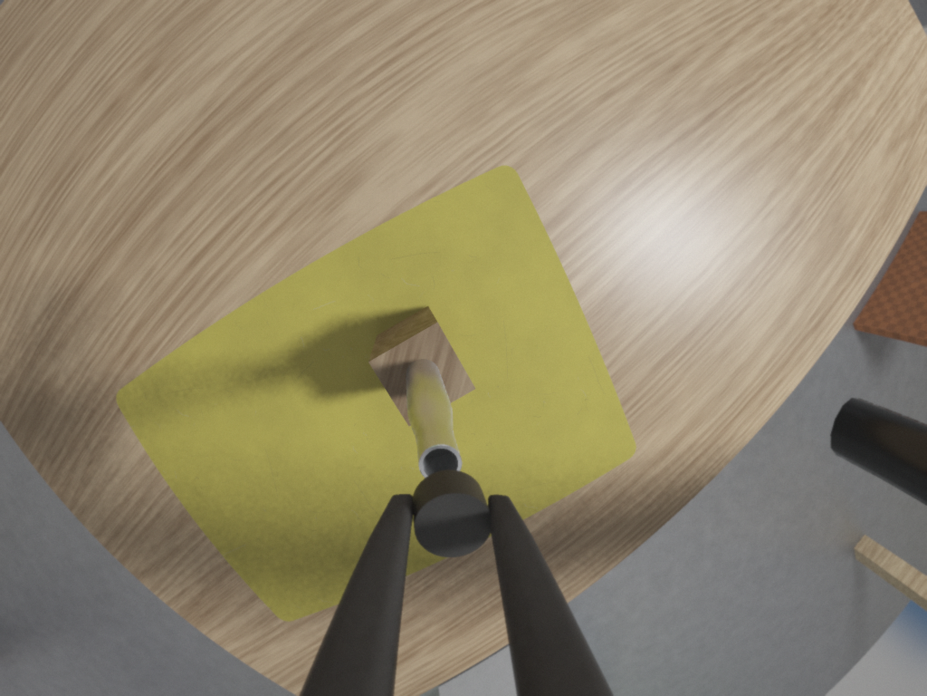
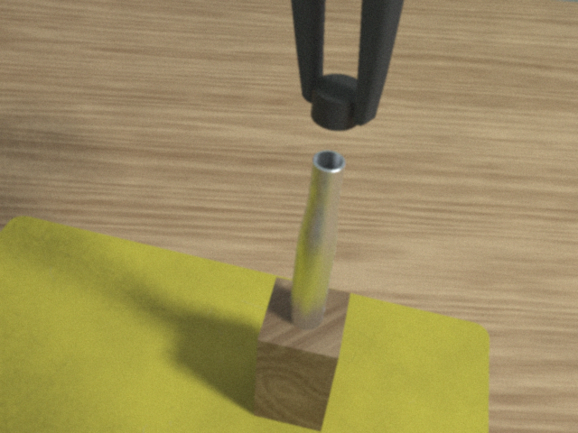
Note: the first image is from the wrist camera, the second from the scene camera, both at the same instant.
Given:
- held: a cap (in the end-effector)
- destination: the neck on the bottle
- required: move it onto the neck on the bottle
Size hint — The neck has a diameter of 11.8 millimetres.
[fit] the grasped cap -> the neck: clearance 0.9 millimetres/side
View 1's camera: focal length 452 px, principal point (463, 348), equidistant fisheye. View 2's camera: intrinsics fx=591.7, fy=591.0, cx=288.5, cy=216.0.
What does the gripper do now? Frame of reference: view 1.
It's lined up and straight, so push it straight on.
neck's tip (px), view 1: (440, 464)
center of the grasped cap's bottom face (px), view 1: (447, 500)
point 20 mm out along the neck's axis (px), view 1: (448, 501)
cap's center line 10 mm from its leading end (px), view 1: (452, 523)
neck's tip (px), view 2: (329, 160)
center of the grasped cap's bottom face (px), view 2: (335, 116)
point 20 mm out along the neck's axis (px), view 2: (335, 114)
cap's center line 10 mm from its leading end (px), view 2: (339, 91)
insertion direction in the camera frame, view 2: [-0.07, 0.69, 0.72]
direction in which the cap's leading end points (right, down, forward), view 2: [-0.07, 0.69, 0.72]
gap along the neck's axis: 19.3 mm
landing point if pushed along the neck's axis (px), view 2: (328, 160)
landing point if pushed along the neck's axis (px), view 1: (440, 465)
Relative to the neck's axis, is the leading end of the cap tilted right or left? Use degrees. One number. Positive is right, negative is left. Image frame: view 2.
0
